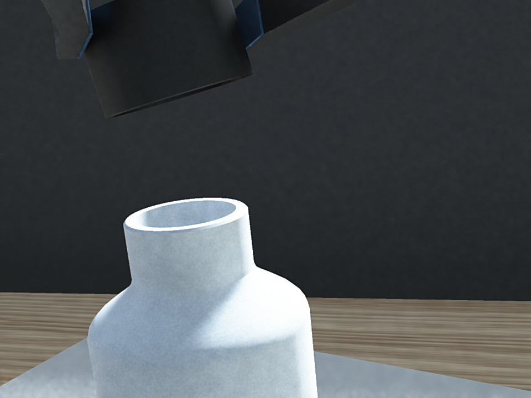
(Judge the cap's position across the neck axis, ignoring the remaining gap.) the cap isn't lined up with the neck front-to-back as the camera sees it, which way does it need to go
back, away from the camera
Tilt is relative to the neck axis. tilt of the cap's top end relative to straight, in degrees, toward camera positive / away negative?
-5°
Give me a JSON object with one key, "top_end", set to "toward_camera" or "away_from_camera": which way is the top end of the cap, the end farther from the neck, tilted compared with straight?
{"top_end": "away_from_camera"}
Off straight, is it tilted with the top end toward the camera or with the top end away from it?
Top away
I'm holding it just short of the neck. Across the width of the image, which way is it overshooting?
To the right.
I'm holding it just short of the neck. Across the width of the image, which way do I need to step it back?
To the left.
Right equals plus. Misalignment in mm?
2.9 mm
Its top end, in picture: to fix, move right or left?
right
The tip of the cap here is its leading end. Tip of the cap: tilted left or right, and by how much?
Right by 10°
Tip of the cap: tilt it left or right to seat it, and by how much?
Left by 10°
